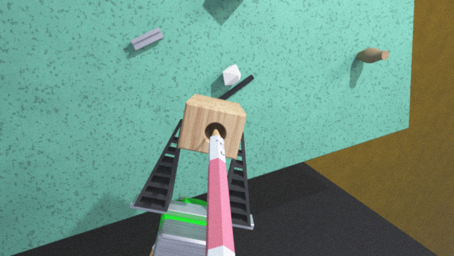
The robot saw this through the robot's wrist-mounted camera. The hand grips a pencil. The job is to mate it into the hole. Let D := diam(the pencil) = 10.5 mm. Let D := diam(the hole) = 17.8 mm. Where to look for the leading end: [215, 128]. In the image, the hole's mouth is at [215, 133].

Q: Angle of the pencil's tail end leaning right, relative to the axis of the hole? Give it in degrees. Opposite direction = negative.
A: 1.3

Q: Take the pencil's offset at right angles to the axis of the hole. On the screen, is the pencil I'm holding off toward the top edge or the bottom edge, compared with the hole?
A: top

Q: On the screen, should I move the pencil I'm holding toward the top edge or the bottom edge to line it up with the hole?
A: bottom

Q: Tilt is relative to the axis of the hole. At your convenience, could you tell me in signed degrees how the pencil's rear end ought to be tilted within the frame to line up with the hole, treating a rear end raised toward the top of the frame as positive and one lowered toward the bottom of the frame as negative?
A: +8.7°

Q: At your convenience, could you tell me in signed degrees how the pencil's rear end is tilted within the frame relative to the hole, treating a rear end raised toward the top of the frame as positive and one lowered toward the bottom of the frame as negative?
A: -8.7°

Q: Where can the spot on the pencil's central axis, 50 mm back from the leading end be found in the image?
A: [216, 158]

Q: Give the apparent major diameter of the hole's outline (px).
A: 22 px

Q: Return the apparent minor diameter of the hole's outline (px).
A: 21 px

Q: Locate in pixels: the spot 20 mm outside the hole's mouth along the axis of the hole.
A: [214, 139]

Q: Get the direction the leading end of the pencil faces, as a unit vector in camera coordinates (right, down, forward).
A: [-0.05, -0.36, 0.93]

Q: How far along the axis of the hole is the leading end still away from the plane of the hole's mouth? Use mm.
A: Can't tell exactly when looking along the axis: probably 0 to 12 mm. A look from the side would help.

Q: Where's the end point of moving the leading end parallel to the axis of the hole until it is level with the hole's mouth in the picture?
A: [215, 127]
